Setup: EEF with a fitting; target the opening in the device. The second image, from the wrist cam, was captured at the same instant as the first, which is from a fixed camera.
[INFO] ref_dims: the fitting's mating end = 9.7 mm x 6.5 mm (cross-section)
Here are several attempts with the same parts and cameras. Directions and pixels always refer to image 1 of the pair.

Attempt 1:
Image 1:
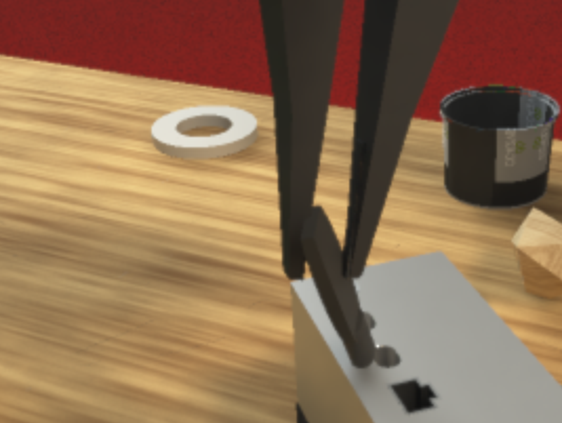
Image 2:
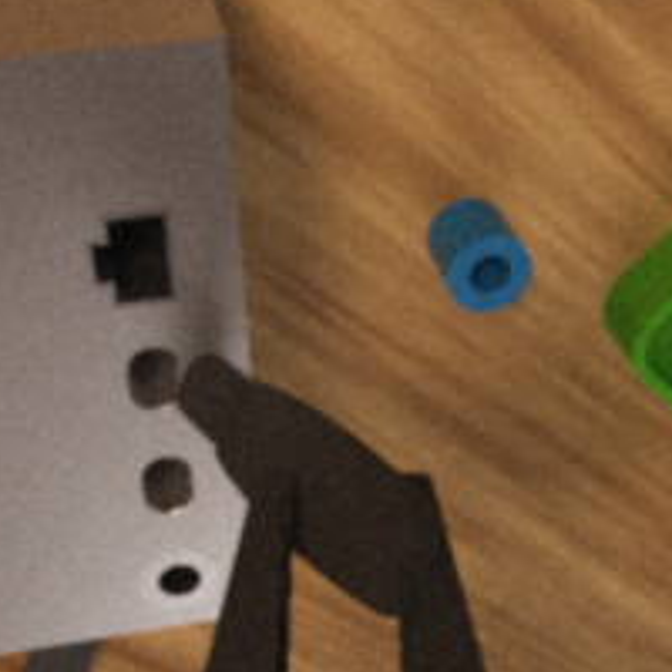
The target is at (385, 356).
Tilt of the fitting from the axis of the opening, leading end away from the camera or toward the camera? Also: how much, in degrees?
Away, 18°

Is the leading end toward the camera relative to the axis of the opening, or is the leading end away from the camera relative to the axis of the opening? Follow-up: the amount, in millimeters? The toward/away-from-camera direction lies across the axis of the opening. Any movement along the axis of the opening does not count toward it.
Toward, 1 mm

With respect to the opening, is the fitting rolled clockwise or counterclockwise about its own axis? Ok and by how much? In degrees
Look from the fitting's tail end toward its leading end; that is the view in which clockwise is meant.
Clockwise, 31°

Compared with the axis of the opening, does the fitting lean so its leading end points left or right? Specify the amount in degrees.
Right, 12°
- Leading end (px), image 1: (363, 354)
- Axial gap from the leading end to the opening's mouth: 2 mm

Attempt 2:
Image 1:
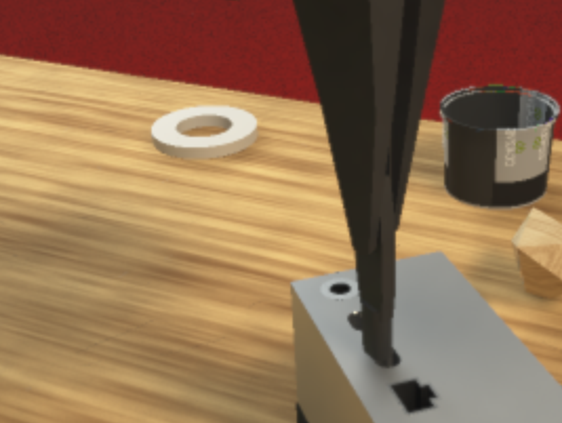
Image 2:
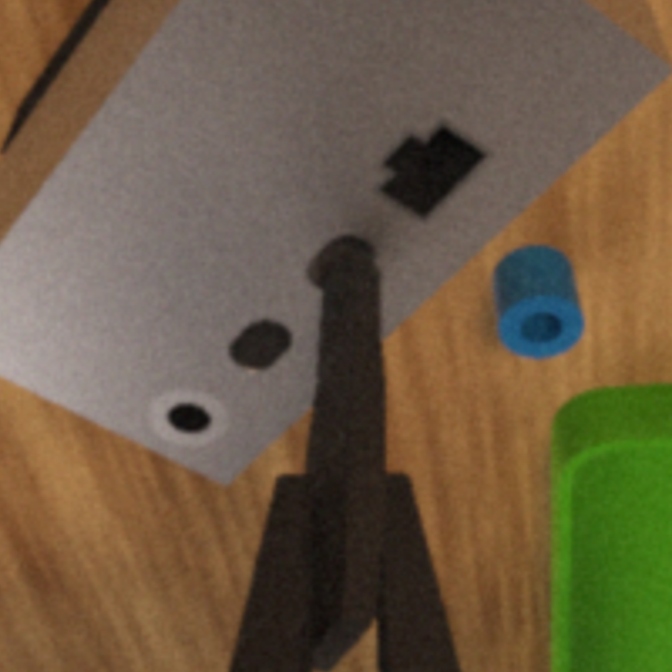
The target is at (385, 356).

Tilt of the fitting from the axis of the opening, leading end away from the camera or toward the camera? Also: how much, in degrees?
Toward, 2°

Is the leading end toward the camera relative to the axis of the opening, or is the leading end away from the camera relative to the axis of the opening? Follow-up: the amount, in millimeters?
0 mm

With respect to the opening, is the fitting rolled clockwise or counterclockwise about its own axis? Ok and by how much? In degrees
Counterclockwise, 12°

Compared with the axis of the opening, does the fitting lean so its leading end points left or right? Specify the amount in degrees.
Right, 1°
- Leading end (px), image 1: (377, 351)
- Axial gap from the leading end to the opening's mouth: 2 mm

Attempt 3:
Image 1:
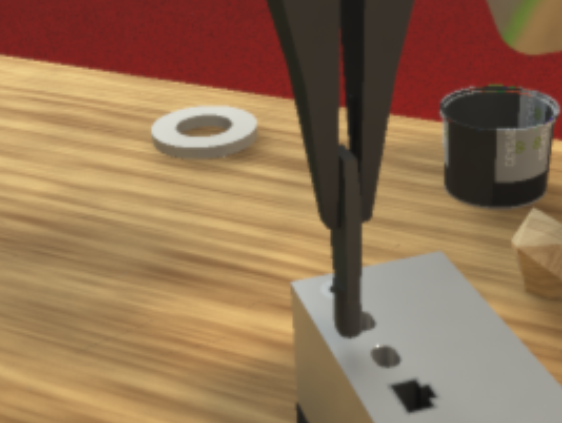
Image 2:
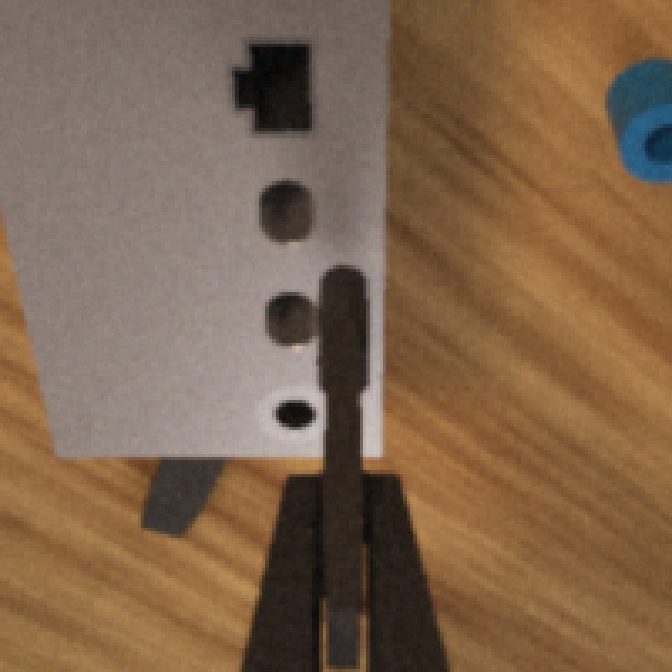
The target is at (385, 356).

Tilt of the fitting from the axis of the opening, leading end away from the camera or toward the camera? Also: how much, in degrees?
0°

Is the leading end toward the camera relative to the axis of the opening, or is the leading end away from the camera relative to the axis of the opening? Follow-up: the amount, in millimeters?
Away, 6 mm

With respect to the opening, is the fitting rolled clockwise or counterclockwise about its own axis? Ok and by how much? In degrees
0°

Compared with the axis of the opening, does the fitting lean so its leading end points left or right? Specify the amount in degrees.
0°
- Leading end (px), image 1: (348, 329)
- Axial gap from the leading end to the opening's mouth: 5 mm

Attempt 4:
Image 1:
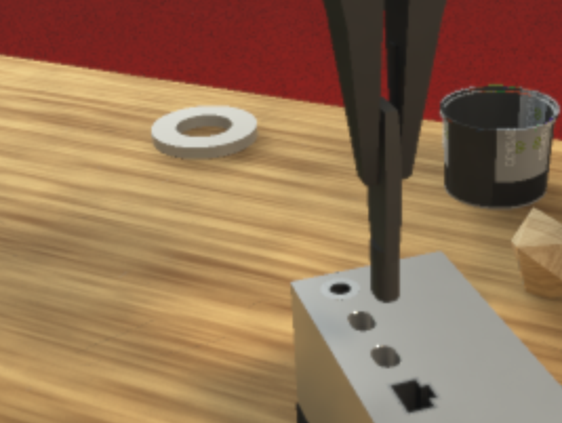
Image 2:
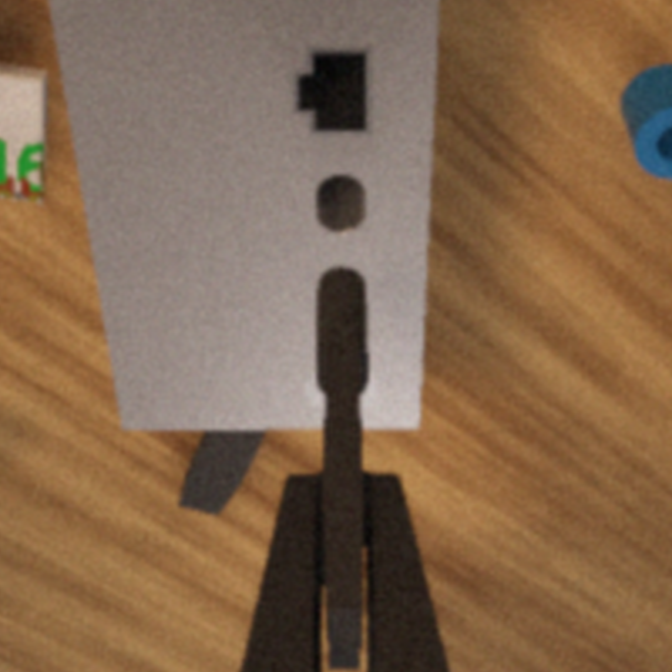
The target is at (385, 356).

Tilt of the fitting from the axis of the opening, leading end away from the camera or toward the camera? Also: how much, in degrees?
0°

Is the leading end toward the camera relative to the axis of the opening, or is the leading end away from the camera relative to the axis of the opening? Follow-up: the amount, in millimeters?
0 mm

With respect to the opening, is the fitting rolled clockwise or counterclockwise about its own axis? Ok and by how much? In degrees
0°

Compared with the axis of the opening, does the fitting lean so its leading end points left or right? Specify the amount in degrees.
0°
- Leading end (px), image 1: (385, 293)
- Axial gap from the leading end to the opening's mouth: 20 mm
